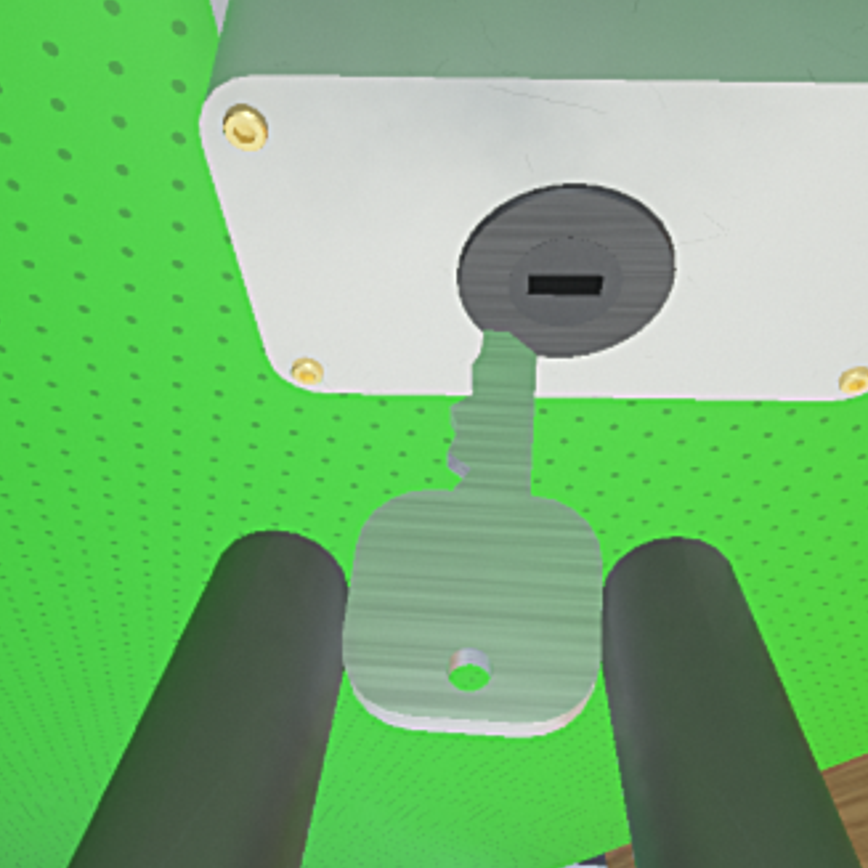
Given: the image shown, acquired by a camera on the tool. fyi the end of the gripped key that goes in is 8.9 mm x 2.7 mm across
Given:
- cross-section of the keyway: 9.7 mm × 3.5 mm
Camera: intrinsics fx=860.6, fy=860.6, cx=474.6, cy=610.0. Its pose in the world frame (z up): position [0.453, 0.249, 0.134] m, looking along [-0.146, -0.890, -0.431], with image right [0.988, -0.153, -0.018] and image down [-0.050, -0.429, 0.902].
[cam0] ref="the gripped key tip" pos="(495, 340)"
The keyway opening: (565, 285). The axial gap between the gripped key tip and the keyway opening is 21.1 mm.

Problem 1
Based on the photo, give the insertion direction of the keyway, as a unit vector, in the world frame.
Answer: [0.00, 0.00, -1.00]
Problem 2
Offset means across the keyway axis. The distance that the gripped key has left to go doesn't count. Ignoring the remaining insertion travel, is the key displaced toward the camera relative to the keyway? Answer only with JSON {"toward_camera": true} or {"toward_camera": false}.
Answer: {"toward_camera": true}
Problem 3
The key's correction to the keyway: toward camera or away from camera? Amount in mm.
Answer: Away from camera, 13 mm.
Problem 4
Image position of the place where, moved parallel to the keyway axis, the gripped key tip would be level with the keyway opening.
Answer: (497, 202)
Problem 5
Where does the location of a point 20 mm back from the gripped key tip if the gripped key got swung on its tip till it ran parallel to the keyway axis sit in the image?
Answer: (494, 498)
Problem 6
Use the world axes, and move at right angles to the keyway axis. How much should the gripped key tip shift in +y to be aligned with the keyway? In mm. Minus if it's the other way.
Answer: -14
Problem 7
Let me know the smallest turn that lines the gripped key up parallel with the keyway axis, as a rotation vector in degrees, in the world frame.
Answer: [1, 3, 0]
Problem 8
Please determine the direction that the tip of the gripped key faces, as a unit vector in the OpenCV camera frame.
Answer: [0.07, -0.90, 0.43]
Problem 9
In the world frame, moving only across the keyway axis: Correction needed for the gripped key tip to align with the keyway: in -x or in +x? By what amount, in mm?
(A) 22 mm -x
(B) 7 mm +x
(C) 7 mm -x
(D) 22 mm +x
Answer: B
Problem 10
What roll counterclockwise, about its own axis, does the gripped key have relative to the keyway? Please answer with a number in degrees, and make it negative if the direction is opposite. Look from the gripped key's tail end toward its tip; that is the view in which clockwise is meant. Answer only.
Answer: 0
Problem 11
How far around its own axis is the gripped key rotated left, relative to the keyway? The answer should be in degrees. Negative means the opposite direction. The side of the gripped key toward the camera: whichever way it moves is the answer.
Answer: 0
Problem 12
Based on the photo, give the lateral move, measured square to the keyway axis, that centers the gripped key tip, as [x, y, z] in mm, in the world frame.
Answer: [7.1, -13.6, 0.0]
